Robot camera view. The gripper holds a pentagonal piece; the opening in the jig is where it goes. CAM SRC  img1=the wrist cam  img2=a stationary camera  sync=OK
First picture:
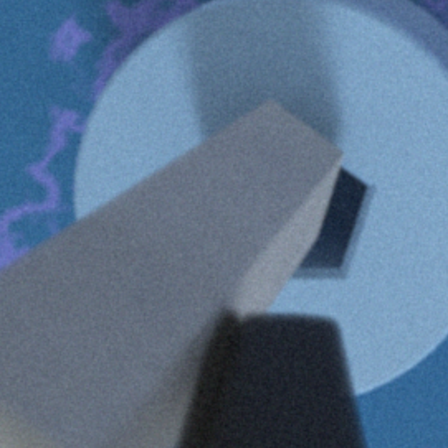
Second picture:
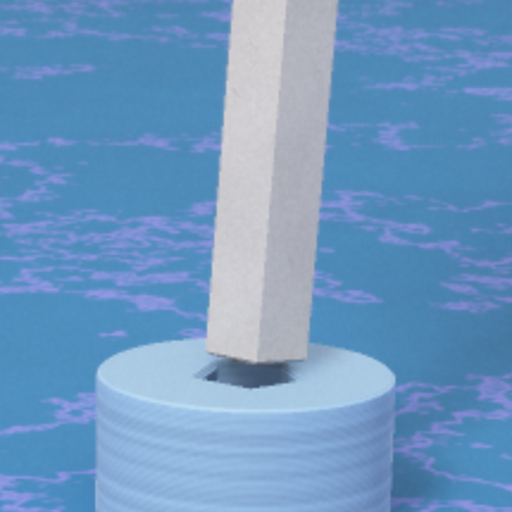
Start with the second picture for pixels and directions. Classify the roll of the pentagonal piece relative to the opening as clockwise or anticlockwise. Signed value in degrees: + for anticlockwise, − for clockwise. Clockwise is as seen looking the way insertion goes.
0
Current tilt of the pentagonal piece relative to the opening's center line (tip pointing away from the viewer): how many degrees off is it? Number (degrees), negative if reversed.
-3
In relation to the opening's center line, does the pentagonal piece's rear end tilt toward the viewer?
no
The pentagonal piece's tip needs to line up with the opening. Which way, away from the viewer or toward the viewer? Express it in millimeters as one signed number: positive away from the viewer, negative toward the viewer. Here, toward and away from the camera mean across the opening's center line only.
-4.8
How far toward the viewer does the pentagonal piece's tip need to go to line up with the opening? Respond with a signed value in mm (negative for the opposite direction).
4.8
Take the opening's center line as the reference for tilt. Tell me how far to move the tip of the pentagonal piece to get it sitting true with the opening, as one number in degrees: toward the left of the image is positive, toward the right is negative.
-3°
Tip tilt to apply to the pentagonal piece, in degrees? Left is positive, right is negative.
-3°
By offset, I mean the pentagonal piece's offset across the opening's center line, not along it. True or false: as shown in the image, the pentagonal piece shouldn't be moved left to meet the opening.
False
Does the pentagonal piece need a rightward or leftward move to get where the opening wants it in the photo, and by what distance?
Leftward, 0.8 mm
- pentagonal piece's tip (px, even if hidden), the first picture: (272, 174)
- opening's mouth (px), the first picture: (294, 209)
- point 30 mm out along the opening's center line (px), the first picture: (240, 291)
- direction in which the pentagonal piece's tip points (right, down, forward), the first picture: [0.02, -0.05, 1.00]
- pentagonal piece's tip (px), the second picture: (255, 355)
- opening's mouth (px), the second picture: (249, 373)
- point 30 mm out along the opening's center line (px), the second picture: (254, 186)
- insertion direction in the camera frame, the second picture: [-0.02, 0.96, 0.29]
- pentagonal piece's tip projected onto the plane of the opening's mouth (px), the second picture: (255, 366)
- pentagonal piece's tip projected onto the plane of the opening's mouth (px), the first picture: (274, 171)
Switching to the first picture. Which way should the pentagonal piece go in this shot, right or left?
It should go right.
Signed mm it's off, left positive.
2.1 mm
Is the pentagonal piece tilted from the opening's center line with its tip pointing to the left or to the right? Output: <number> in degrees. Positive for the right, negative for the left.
-1
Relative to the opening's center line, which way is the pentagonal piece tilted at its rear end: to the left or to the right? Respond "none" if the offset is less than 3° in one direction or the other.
none
